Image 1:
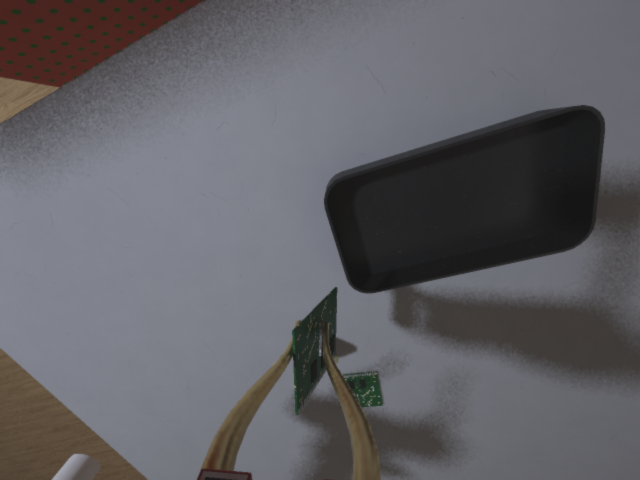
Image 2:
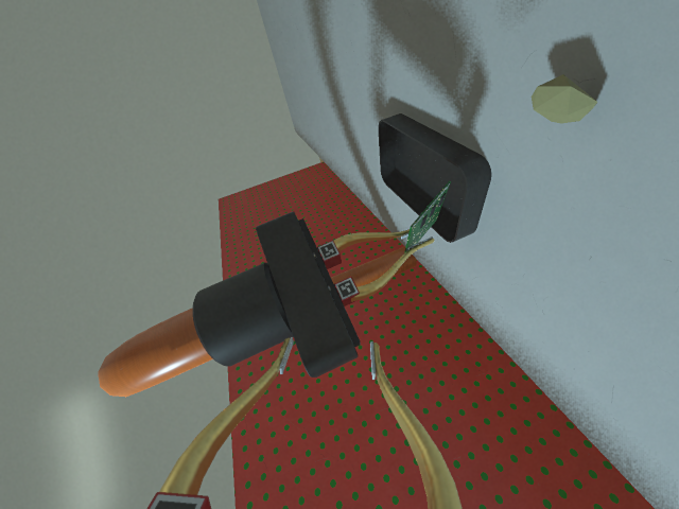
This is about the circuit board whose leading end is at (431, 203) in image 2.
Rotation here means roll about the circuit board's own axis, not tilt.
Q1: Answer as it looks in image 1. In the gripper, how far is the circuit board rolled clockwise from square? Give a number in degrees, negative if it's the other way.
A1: 25
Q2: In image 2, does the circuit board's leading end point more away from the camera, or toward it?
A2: toward
